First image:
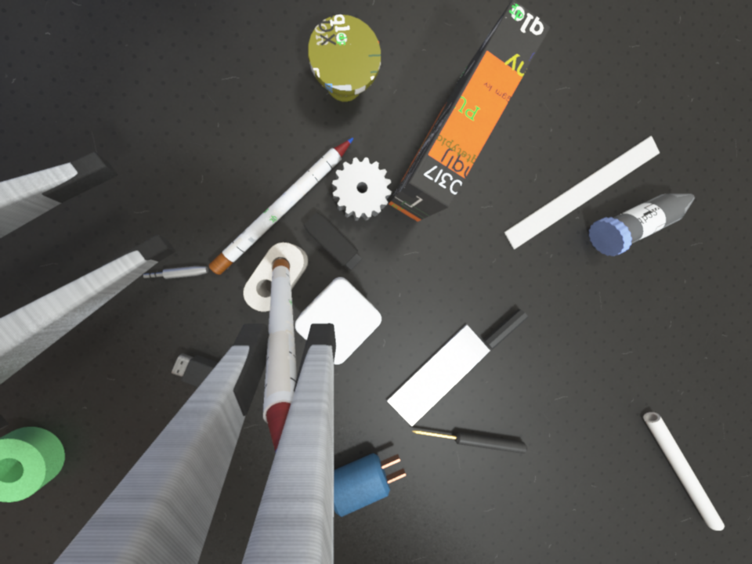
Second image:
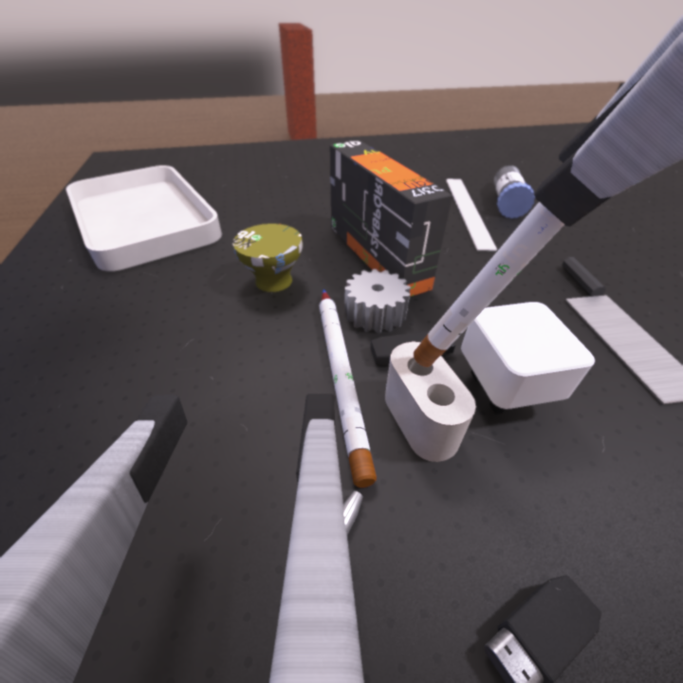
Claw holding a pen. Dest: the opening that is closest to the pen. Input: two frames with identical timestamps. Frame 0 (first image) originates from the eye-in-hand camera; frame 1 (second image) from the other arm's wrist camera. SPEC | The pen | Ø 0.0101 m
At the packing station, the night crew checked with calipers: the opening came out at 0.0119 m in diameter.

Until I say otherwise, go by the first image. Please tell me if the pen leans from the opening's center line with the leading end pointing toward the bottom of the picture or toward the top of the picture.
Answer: Up
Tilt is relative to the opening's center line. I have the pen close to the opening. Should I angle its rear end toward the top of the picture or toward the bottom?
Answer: Top
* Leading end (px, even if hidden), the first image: [281, 265]
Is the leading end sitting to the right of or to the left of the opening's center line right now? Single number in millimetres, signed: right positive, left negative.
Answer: +0.9
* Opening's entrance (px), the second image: [420, 366]
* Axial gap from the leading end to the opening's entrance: 3.7 mm
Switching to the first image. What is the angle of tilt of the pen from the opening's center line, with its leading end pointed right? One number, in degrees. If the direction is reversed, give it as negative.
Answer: -9
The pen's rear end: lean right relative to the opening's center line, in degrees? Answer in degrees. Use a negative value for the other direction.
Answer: +9
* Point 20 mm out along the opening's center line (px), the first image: [274, 266]
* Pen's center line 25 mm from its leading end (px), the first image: [281, 281]
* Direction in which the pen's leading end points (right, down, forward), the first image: [-0.26, -0.39, 0.88]
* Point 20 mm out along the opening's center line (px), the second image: [427, 334]
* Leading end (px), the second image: [421, 359]
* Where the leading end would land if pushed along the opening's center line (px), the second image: [420, 364]
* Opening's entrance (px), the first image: [280, 266]
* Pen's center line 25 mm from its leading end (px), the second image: [454, 322]
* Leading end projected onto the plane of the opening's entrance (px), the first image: [282, 265]
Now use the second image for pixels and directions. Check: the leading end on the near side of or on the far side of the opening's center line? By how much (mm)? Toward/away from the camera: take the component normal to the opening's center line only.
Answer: 0.9 mm to the far side
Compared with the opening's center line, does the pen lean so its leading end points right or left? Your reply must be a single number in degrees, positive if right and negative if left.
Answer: -22
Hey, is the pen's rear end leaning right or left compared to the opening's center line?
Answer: Right
